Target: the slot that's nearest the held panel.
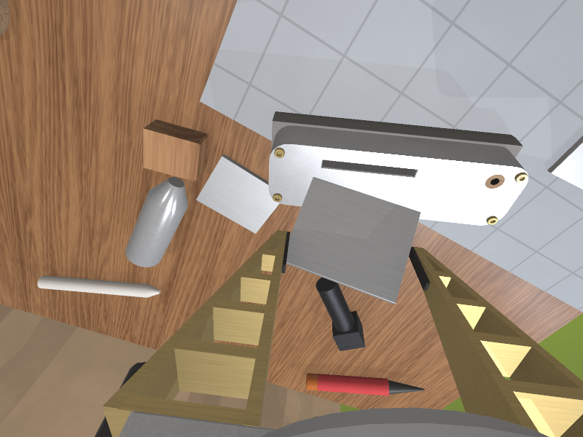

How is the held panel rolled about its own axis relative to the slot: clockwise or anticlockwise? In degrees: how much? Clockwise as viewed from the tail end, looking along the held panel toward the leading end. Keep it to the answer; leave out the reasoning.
1 degree clockwise
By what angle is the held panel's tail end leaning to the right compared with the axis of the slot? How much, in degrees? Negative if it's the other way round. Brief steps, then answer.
Leading end at (364, 195)
30 mm back along its center line: (344, 256)
If it were straight, that would be at (371, 244)
The difference has a component of 30.7 px to the left
At about 2.51 px/mm, that's 30.7 / 2.51 = 12.2 mm
Its tail end leans asin(12.2 / 30) = 24° that way, so its leading end points to the right
Final answer: -24
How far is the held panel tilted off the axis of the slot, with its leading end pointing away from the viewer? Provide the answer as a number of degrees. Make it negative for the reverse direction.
-25
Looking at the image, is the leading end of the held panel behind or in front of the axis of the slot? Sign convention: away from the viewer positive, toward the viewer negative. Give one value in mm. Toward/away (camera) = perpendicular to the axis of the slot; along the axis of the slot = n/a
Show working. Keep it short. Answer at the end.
Leading end at (364, 195), slot at (368, 168)
Gap along the axis ≈ 30.9 mm
Pushed straight in, it lands at (359, 158)
Its miss has a component of 11.4 px toward the viewer
Scale that way ≈ 1.58 px/mm
Offset = 11.4 / 1.58 = 7.2 mm
Final answer: -7.2
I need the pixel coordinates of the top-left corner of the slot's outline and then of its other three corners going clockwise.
(322, 160), (416, 170), (414, 176), (321, 167)
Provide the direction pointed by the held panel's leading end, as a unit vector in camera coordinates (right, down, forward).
[0.36, -0.89, 0.27]
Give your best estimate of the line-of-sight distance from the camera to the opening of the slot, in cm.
17.7 cm
